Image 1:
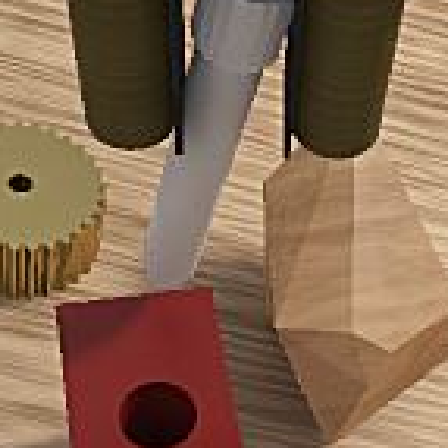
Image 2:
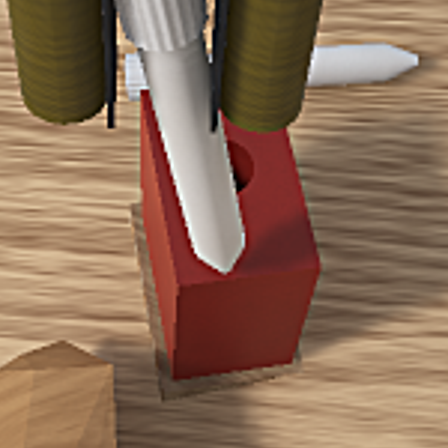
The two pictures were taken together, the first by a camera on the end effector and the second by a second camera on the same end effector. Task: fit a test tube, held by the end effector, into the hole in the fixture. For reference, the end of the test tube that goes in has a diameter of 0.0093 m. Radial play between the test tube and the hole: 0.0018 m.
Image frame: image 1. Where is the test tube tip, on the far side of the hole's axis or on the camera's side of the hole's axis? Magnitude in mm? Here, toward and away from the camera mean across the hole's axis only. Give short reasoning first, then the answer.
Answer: Image 1: leading end at [161, 286], hole at [157, 415]
Image 2: leading end at [225, 267], hole at [221, 167]
Let g be the gap along the axis, d the offset away from image 1's camera, and s the offset to the right in image 1
s ≈ 2.3 mm
In image 1 it looks 22.1 mm out along the axis: 0.49 g + 0.87 d - 0.01 s = 22.1
In image 2 it looks -17.8 mm out along the axis: 0.57 g - 0.81 d - 0.17 s = -17.8
Solving: g = 3.1 mm, d = 23.7 mm
Answer: Far side, 23.7 mm
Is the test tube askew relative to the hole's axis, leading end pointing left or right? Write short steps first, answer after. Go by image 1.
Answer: Leading end at [161, 286]
50 mm back along its center line: [218, 93]
If it were straight, that would be at [145, 65]
The difference has a component of 70.6 px right
At about 7.49 px/mm, that's 70.6 / 7.49 = 9.4 mm
Its back end leans asin(9.4 / 50) = 11° that way, so its leading end points left
Answer: Left
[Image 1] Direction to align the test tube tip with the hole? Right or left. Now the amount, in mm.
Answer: Left, 2.3 mm
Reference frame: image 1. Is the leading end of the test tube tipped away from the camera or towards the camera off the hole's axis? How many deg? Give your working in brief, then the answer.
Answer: Leading end at [161, 286]
50 mm back along its center line: [218, 93]
If it were straight, that would be at [145, 65]
The difference has a component of 24.6 px towards the camera
At about 5.52 px/mm, that's 24.6 / 5.52 = 4.5 mm
Its back end leans asin(4.5 / 50) = 5° that way, so its leading end points away from the camera
Answer: Away, 5 degrees
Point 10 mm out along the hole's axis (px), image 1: [155, 384]
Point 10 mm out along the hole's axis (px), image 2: [224, 136]
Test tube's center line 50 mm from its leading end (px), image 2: [178, 75]
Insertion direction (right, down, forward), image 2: [-0.08, 0.38, 0.92]
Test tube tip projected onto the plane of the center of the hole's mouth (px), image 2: [224, 275]
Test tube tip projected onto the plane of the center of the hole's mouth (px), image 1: [162, 296]
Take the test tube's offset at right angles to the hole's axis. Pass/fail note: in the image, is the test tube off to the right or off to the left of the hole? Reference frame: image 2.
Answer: Off to the right
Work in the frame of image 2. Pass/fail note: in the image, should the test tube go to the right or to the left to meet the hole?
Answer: To the left
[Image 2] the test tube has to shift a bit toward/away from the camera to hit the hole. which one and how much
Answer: away, 23.6 mm
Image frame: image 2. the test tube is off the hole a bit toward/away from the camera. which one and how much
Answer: toward, 23.6 mm
